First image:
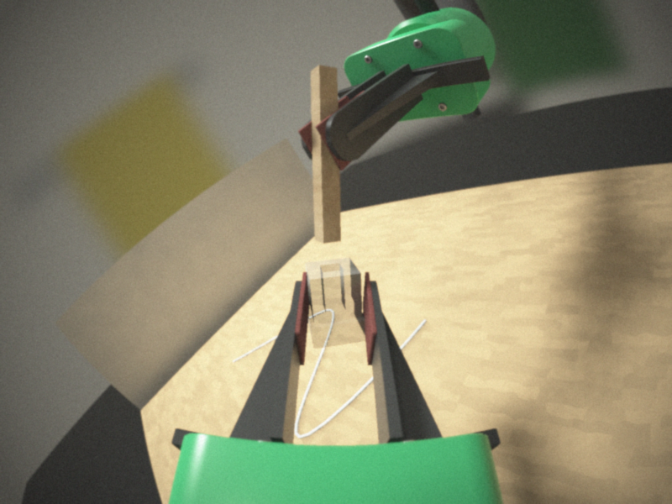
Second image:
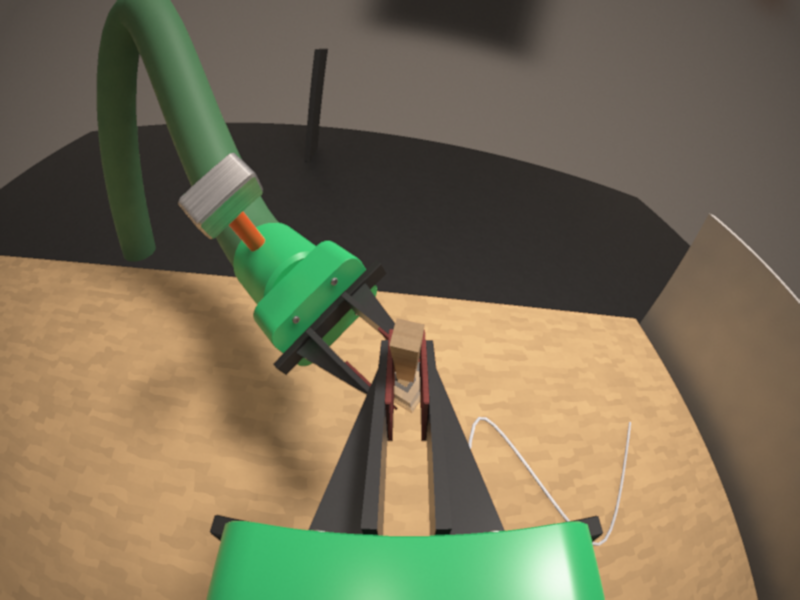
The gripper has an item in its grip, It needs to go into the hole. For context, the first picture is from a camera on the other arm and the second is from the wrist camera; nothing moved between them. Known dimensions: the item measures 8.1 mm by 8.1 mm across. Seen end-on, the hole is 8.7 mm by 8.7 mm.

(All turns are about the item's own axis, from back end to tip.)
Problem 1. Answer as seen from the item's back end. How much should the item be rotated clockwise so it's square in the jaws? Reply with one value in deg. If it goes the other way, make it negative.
-13.5
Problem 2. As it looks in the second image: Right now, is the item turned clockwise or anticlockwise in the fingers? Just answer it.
Clockwise
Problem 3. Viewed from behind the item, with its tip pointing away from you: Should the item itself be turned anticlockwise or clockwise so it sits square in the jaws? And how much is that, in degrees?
Anticlockwise, 13.5°
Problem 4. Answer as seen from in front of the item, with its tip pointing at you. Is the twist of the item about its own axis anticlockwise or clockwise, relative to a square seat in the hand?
Anticlockwise
